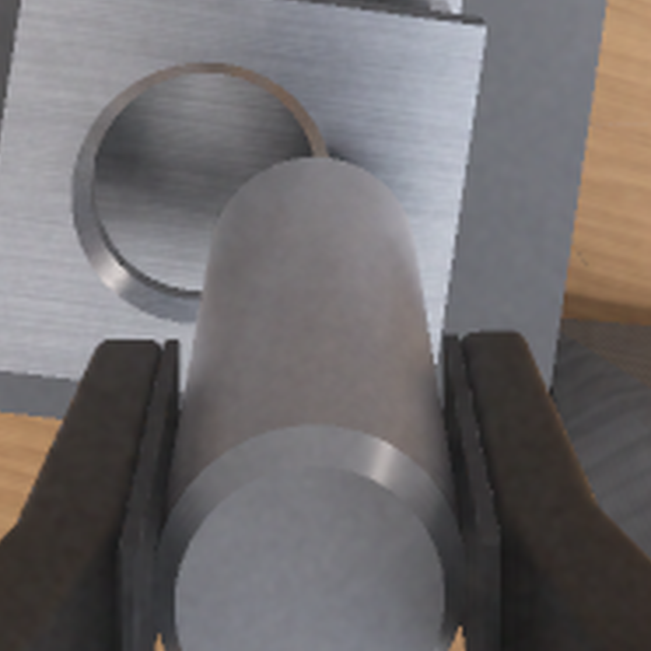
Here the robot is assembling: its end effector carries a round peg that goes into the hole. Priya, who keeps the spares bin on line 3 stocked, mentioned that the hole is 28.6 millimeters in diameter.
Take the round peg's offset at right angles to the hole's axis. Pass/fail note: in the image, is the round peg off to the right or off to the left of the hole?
Off to the right
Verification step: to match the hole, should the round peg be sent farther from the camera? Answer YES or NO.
NO
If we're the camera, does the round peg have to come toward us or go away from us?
toward us
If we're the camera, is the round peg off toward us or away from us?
away from us
